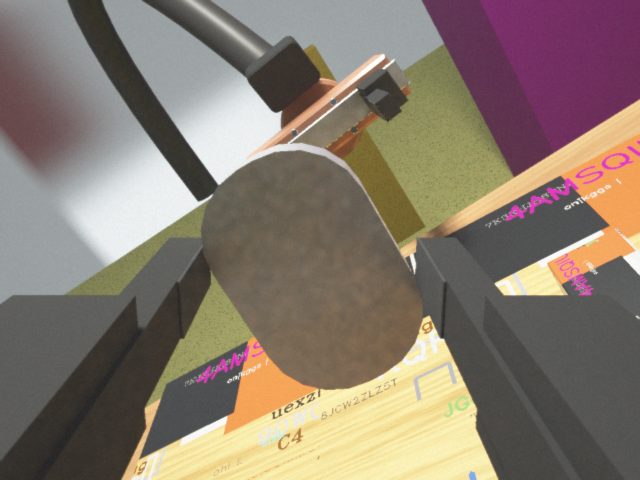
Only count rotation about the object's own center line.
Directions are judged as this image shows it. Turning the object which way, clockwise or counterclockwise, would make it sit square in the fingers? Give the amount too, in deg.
Clockwise, 30.7 deg
